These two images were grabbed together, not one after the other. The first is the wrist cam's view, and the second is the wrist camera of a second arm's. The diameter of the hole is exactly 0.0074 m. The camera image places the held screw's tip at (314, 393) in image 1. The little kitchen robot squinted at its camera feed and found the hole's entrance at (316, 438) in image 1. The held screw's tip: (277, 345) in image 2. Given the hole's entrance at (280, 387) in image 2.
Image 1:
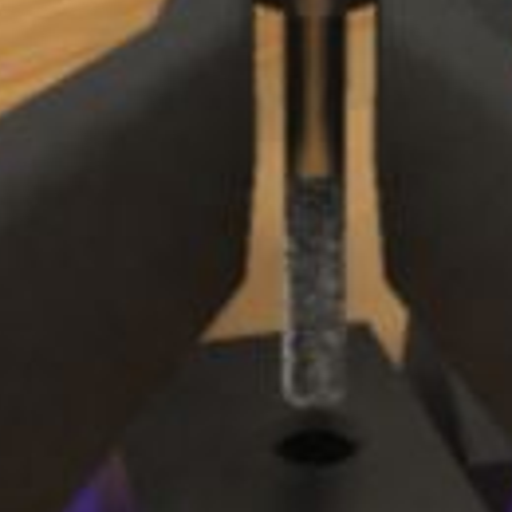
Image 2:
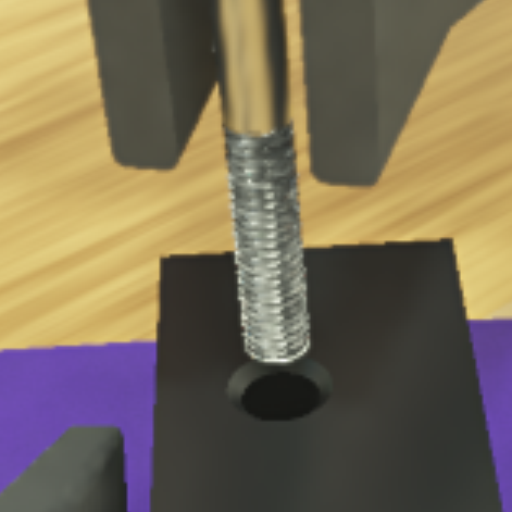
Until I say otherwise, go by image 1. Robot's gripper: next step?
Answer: It's lined up and straight, so guide it straight in.
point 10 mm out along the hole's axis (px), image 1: (316, 345)
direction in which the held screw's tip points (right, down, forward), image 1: [0.00, 0.95, 0.32]
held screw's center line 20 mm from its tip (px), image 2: (260, 152)
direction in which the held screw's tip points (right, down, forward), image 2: [0.01, 0.72, 0.69]
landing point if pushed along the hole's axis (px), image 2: (281, 387)
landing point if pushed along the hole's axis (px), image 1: (314, 438)
